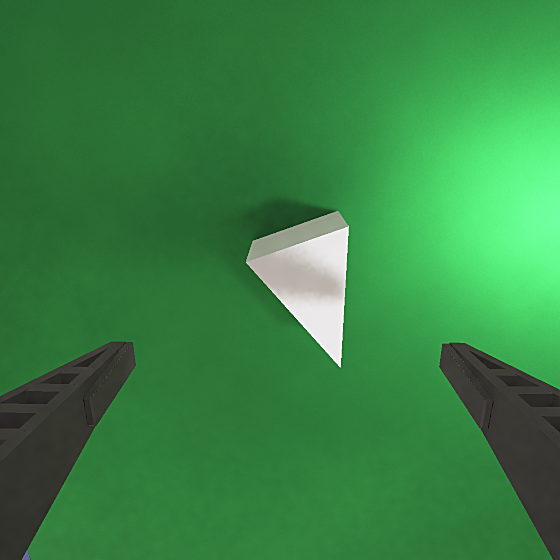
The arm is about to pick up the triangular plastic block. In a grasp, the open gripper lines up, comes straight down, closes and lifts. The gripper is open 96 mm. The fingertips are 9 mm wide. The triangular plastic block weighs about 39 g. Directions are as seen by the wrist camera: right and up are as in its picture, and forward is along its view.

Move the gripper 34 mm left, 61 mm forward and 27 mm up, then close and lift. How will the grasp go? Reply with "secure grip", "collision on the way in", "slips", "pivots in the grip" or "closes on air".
collision on the way in

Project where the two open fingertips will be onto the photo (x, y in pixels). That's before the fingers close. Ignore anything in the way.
(106, 271) and (315, 272)

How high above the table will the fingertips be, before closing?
11 mm
